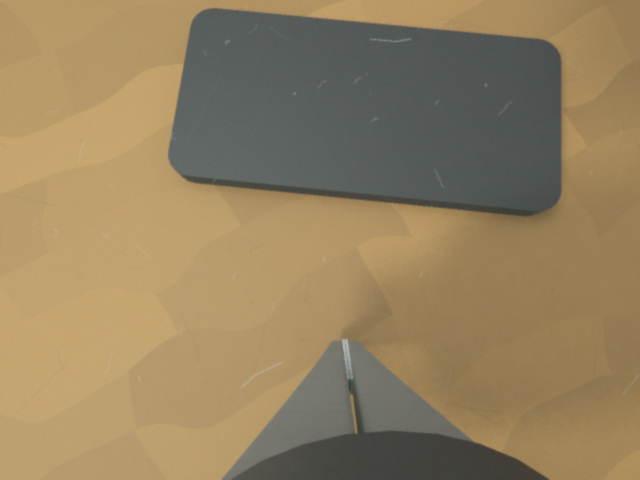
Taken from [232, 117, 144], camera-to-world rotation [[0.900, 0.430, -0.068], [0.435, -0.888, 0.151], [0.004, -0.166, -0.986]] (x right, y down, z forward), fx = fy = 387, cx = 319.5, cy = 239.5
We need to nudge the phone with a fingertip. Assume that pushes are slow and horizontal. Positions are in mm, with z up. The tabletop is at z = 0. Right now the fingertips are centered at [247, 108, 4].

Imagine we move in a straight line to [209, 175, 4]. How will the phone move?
It slides, and turns clockwise by about 10° (seen from above).
